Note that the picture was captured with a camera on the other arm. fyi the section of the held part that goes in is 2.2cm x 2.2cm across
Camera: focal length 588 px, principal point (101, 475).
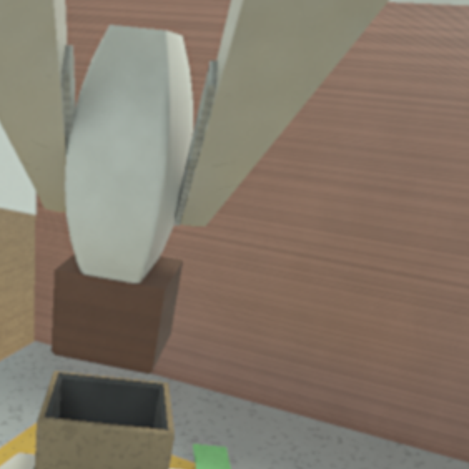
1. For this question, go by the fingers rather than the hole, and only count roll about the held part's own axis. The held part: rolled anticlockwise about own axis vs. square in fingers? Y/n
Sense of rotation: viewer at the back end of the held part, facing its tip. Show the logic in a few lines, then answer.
Across its tip, its midline runs from (69, 337) to (159, 355)
Square in the fingers, that would run from (67, 341) to (160, 351)
So it's rolled about 12° clockwise
Final answer: No

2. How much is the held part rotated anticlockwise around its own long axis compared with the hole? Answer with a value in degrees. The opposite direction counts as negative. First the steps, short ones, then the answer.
Across its tip, its midline runs from (69, 337) to (159, 355)
Matched to the hole, that would run from (67, 341) to (160, 351)
So it's rolled about 12° clockwise
Final answer: -12

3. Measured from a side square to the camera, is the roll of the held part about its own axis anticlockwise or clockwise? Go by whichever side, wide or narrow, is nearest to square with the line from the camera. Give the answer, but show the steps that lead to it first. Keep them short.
Across its tip, its midline runs from (69, 337) to (159, 355)
Square to the camera, that would run from (67, 341) to (160, 351)
So it's rolled about 12° clockwise
Final answer: Clockwise

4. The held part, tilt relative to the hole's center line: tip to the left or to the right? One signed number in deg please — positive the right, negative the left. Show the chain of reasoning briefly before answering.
Tip at (113, 346)
50 mm back along its center line: (142, 77)
If it were straight, that would be at (141, 78)
The difference has a component of 1.0 px to the right
At about 5.64 px/mm, that's 1.0 / 5.64 = 0.2 mm
Its back end leans asin(0.2 / 50) = 0° that way
Final answer: 0

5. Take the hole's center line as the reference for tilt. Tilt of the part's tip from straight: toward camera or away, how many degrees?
Away, 5°

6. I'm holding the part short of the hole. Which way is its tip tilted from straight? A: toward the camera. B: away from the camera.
B
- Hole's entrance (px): (108, 399)
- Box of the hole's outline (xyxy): [49, 374, 163, 428]
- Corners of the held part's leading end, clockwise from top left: (82, 322), (167, 338), (149, 374), (54, 355)
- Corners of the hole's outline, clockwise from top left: (61, 374), (159, 384), (163, 428), (49, 416)
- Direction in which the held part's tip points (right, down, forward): [-0.09, 0.81, 0.58]
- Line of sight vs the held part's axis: 67 deg
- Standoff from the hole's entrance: 11.9 mm
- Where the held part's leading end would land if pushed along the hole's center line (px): (108, 395)
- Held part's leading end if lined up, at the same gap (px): (114, 349)
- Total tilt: 5 deg
